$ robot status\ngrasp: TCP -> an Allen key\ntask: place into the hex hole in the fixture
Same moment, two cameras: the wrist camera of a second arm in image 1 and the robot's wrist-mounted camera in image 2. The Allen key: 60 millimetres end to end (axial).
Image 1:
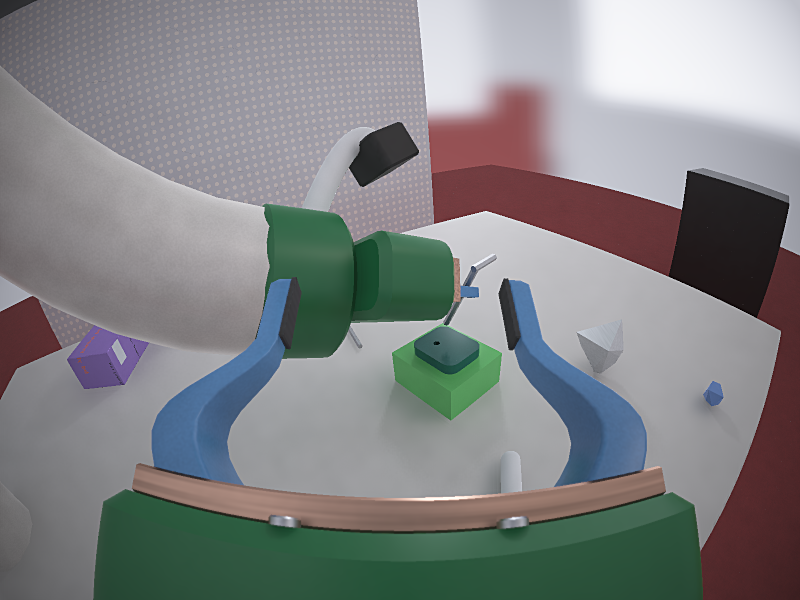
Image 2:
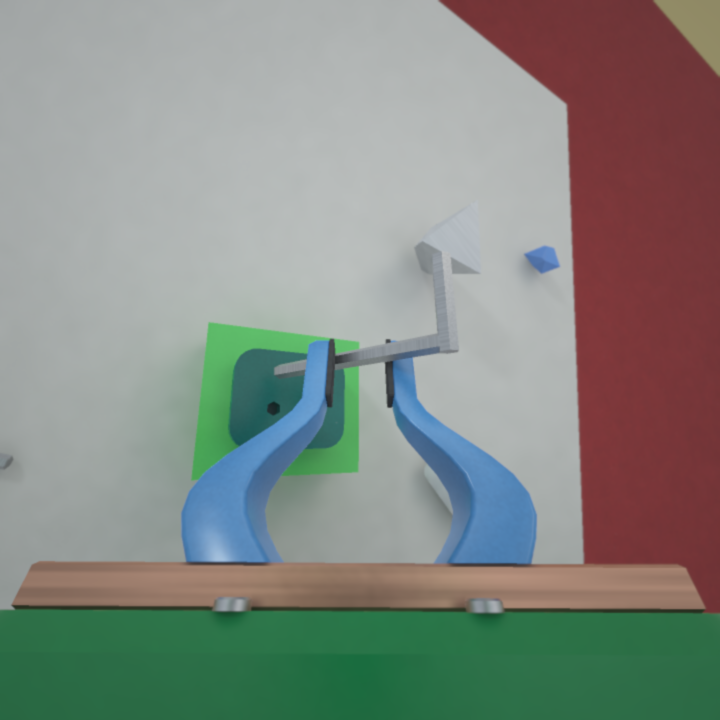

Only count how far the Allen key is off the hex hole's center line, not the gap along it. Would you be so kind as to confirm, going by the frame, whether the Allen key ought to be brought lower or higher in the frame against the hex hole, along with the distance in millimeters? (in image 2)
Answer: Lower, 11.0 mm
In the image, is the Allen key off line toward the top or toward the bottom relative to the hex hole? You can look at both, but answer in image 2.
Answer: Toward the top
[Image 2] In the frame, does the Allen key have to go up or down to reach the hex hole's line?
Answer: It has to go down in the frame.
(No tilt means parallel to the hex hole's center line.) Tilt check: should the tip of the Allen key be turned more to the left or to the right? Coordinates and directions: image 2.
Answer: right
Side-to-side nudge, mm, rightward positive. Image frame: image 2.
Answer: 1.1 mm
